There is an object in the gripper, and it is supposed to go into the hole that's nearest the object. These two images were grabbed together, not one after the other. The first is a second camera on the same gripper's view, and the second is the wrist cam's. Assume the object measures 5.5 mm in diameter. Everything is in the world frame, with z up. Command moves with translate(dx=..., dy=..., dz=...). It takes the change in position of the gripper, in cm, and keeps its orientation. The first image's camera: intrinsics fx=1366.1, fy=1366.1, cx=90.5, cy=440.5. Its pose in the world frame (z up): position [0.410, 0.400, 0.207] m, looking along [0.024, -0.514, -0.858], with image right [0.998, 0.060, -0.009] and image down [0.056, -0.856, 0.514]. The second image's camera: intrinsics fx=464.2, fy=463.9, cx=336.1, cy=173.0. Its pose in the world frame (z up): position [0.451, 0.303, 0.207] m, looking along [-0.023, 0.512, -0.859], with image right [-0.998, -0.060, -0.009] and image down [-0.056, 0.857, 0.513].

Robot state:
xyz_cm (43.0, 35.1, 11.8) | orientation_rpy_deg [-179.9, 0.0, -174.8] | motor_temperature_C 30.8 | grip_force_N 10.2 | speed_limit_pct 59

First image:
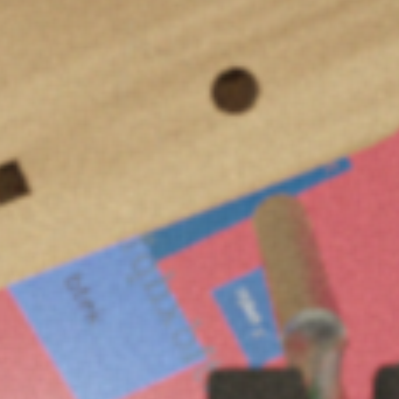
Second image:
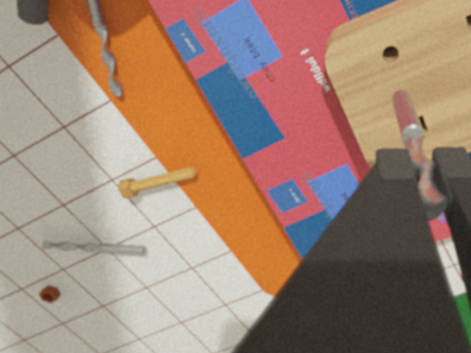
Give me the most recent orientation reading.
[-179.9, 0.0, -174.8]
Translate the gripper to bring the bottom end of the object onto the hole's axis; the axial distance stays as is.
translate(dx=-0.1, dy=0.0, dz=0.0)
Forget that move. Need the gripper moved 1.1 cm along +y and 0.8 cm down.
translate(dx=0.0, dy=1.1, dz=-0.8)
